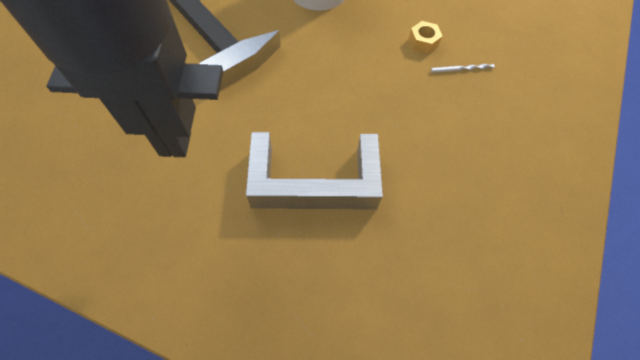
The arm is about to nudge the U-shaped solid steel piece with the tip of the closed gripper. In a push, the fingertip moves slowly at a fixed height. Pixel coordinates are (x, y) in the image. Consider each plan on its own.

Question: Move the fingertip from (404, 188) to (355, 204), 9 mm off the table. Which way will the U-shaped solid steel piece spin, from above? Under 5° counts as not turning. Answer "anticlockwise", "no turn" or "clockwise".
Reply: clockwise

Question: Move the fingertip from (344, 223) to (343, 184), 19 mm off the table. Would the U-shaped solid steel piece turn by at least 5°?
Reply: Yes.

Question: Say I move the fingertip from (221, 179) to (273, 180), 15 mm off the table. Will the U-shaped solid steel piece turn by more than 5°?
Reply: No

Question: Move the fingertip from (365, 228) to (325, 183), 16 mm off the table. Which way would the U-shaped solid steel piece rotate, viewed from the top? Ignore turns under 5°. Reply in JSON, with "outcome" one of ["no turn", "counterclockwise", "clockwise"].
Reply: {"outcome": "counterclockwise"}

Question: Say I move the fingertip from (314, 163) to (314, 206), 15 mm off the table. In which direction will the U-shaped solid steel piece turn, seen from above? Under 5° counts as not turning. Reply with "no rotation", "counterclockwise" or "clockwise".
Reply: no rotation

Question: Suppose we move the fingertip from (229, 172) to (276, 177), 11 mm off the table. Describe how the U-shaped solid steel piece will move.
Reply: It slides along with almost no turn.
